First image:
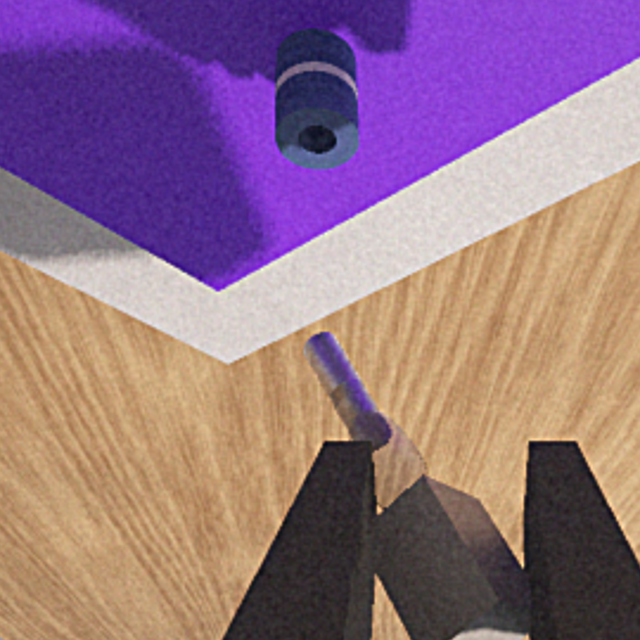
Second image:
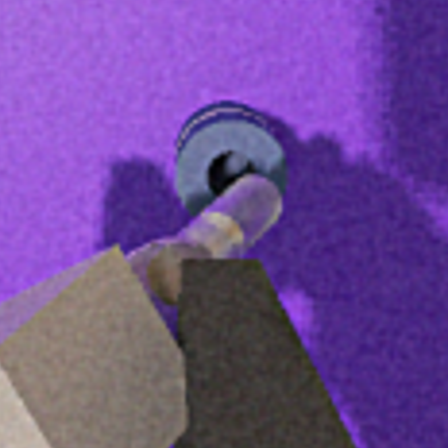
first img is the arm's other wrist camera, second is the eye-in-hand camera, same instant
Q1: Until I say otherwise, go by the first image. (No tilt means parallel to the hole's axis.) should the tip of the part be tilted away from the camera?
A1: no
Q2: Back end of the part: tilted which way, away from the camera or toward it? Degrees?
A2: Toward the camera, 13°
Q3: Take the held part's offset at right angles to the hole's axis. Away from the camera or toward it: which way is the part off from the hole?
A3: away
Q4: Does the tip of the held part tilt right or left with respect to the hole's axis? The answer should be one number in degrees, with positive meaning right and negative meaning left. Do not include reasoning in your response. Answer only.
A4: -22
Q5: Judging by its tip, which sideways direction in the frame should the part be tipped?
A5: Right
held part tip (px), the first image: (319, 344)
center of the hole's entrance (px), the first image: (317, 139)
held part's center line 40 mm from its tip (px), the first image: (470, 603)
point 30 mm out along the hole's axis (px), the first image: (321, 327)
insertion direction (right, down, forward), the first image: [-0.08, -0.90, 0.42]
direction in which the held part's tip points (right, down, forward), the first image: [-0.46, -0.72, 0.52]
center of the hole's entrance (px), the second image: (231, 176)
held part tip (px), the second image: (256, 200)
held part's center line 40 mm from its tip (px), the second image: (19, 432)
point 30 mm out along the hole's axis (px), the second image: (246, 244)
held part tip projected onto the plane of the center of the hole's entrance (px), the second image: (239, 140)
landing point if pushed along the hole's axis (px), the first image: (316, 159)
